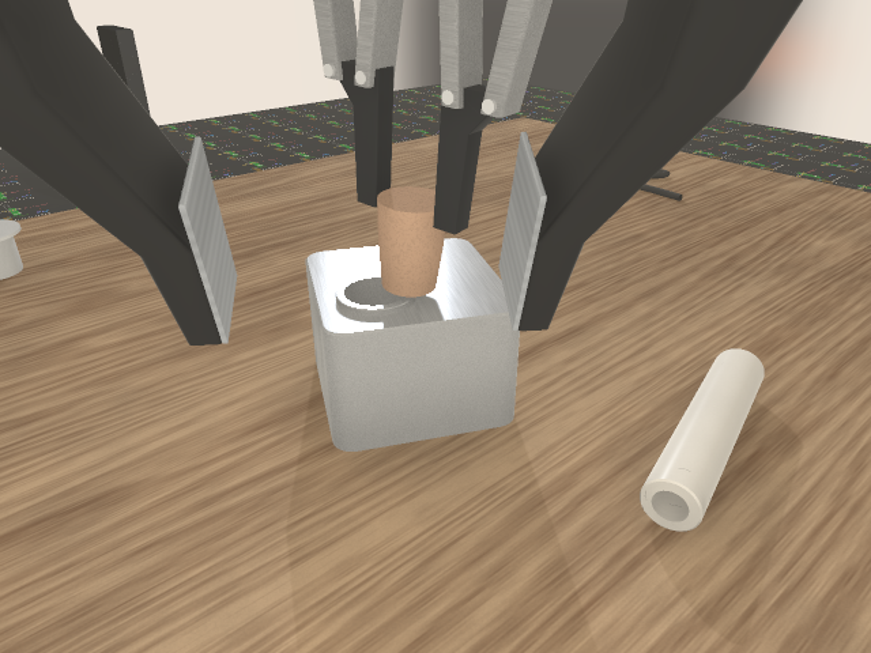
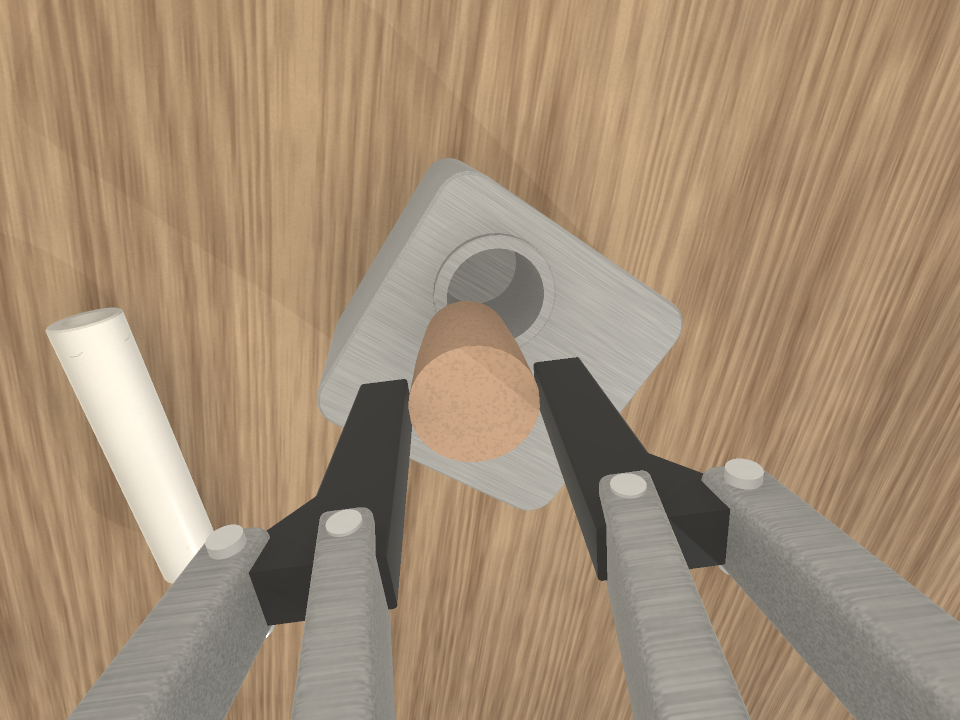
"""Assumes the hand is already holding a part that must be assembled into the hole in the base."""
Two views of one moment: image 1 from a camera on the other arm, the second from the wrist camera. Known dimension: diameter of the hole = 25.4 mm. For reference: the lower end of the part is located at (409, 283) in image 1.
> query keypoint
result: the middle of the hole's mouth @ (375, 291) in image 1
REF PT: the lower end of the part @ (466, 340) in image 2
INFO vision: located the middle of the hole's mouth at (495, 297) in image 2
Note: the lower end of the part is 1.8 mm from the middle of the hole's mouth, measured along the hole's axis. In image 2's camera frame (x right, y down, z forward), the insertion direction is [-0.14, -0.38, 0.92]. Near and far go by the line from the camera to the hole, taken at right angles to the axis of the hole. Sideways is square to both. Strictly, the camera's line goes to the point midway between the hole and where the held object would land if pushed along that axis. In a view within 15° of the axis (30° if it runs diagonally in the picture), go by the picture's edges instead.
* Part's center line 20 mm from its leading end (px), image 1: (411, 237)
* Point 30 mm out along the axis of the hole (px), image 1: (372, 219)
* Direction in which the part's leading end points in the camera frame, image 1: [-0.06, 0.85, 0.52]
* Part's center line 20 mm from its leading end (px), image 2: (470, 373)
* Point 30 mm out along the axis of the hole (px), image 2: (520, 339)
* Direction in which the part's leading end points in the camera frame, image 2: [-0.07, -0.39, 0.92]
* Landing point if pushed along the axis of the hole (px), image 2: (465, 337)
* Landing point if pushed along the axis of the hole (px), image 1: (409, 287)

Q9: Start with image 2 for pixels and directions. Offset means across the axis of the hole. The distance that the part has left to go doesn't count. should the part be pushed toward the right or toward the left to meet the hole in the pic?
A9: toward the right

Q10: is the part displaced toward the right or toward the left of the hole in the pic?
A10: toward the left

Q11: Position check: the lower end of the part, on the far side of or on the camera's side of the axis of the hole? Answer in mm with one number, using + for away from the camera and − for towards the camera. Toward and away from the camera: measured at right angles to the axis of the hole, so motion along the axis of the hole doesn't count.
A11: 7

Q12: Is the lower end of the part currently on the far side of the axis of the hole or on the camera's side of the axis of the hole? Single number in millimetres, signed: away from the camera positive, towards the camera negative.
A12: 7

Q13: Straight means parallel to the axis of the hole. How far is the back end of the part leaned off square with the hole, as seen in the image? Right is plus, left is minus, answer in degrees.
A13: -4°

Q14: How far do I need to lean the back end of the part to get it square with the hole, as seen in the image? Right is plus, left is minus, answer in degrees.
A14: 4°

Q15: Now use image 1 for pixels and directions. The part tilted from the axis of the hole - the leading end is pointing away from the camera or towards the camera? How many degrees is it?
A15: 3 deg away
